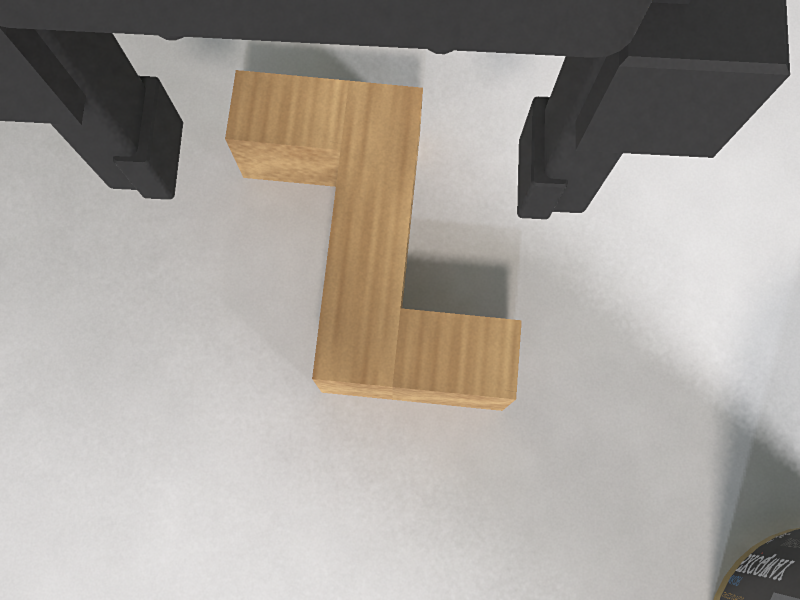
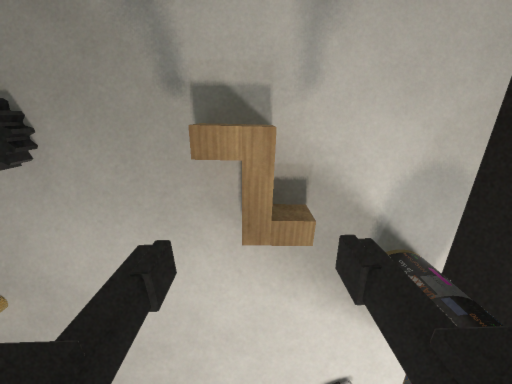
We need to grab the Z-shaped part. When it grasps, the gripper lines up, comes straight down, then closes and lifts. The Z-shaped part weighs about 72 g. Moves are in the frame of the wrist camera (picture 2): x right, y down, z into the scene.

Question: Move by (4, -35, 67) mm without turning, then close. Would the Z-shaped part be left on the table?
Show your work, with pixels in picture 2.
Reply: Open fingertips: (213, 186) and (309, 183)
Their height above the table: 21 mm
Way in: clear.
The fingers overlap it by 12 mm from their tips.
Width at the pads: 23 mm
Once gripped, the pads press on it head-on.
Weight: about 72 g
Center of mass: (257, 185), 2 mm horizontally from the middle of where it's gripped
The pads can hold that.
Answer: No.
